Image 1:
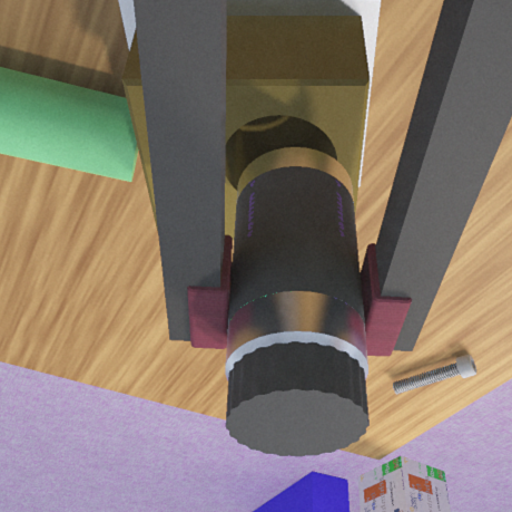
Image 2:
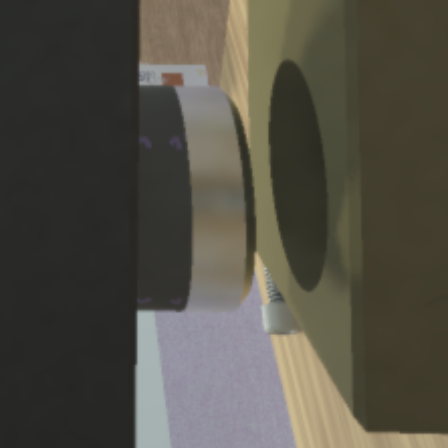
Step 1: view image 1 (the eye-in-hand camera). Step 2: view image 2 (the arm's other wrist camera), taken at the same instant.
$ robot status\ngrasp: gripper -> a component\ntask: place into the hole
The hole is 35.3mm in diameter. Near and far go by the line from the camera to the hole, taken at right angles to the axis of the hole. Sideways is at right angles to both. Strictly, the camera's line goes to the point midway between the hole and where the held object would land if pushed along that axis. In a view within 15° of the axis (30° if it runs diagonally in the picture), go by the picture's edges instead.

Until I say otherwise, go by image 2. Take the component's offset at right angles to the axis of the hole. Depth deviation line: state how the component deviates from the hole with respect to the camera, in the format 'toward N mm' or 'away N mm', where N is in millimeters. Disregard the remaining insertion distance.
away 3 mm
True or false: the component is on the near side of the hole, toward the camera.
False
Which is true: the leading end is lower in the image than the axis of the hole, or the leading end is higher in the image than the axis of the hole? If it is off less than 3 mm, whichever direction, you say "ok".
Lower
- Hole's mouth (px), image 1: (279, 163)
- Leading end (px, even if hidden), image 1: (294, 189)
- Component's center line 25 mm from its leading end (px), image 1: (295, 250)
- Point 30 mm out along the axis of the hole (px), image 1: (279, 234)
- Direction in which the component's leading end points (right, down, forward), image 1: [-0.01, -0.79, 0.61]
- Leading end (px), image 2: (234, 195)
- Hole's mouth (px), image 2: (295, 170)
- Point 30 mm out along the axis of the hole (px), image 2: (114, 166)
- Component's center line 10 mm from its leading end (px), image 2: (175, 193)
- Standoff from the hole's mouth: 10 mm
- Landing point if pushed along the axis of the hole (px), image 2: (293, 196)
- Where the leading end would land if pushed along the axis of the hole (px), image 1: (294, 167)
